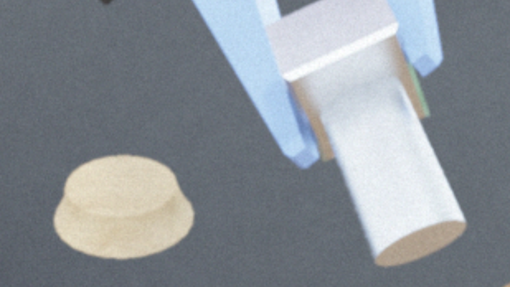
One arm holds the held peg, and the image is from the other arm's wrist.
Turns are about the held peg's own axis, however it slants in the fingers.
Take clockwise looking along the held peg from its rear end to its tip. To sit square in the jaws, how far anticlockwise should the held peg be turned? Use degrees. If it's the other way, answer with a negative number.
-18
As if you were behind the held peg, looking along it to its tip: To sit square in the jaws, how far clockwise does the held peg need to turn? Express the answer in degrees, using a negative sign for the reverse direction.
18
